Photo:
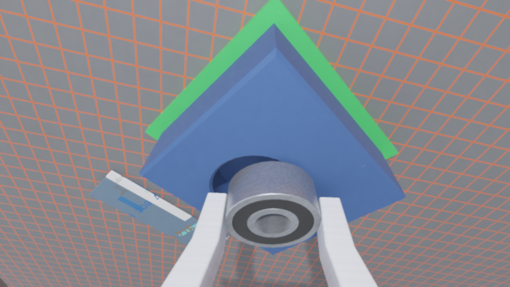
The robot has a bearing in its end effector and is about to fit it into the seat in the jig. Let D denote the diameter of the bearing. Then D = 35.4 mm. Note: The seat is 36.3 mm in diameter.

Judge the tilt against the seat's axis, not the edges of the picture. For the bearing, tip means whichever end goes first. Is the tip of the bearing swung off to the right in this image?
No.
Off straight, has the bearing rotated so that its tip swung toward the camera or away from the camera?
Toward the camera
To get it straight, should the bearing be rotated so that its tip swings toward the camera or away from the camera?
Away from the camera
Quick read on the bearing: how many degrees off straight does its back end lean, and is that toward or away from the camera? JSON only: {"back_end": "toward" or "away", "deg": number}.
{"back_end": "away", "deg": 2}
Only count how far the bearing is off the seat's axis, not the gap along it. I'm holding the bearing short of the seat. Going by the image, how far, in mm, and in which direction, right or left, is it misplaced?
7 mm, right
